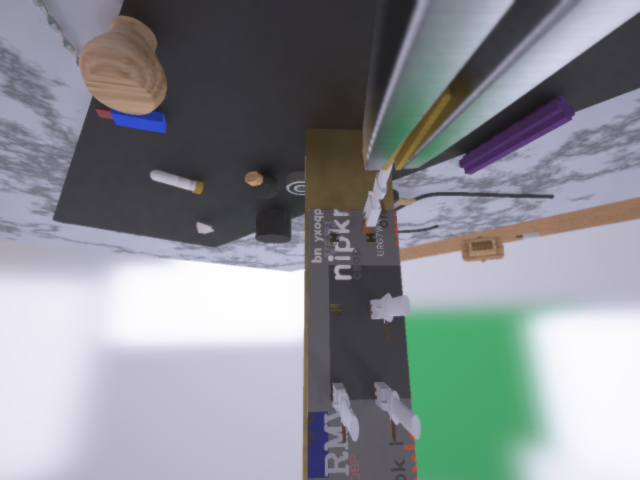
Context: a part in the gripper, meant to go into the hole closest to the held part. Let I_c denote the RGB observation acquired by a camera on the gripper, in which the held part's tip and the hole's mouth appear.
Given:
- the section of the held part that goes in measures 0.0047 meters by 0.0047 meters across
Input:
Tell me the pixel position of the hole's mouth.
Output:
(371, 237)
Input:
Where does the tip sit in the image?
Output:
(365, 229)
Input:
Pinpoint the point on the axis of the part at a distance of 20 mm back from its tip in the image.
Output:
(374, 204)
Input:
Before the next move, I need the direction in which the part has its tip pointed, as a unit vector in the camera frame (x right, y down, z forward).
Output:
[-0.06, 0.54, 0.84]
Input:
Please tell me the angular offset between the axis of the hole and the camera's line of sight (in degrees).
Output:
20.3
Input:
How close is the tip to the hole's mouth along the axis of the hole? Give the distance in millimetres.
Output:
10.9 mm
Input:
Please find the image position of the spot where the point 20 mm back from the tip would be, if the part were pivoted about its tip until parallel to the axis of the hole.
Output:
(375, 216)
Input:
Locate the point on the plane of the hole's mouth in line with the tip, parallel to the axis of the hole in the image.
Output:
(361, 235)
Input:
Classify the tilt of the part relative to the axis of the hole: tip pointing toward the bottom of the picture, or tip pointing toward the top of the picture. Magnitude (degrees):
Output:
17.4° down
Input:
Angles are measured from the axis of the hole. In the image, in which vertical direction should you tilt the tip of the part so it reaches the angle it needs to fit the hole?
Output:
Up
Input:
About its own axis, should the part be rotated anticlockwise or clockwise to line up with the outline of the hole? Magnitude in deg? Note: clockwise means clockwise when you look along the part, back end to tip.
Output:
Unclear from this view: somewhere between 9.0° clockwise and 19.0° anticlockwise. I'd look again from closer, or from another side.
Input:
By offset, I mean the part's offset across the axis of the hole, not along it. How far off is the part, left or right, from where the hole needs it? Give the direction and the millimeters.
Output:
5.3 mm left
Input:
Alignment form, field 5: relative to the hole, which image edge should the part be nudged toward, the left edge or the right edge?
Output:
Right edge
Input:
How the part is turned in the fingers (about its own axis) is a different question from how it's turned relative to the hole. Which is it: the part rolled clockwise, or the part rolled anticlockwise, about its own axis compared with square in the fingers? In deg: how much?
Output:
Unclear from this view: somewhere between 5.0° clockwise and 23.0° anticlockwise. A closer look or another angle would help.
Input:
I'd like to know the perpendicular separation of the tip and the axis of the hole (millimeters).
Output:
5.3
